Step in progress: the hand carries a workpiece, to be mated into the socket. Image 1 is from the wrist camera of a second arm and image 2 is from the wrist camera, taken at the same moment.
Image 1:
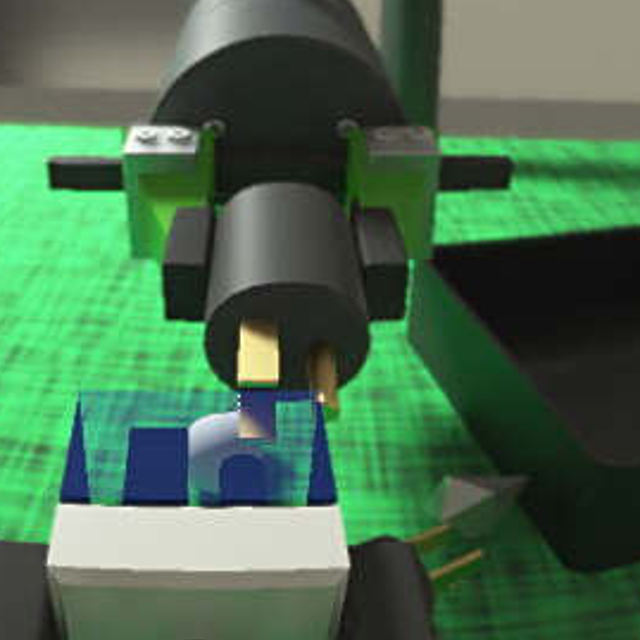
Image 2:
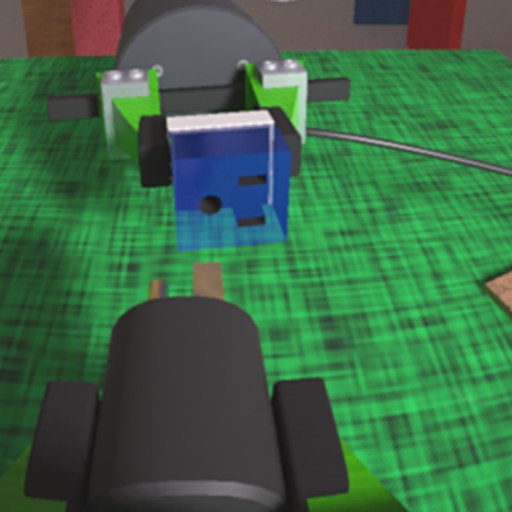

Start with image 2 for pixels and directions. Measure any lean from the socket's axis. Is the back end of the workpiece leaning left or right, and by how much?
Left, 4°

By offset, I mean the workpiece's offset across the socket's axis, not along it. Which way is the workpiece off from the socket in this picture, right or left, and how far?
Left, 16 mm

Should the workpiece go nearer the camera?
Yes

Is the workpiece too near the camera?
No

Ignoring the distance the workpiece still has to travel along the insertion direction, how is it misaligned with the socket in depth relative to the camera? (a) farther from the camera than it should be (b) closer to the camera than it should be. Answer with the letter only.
a
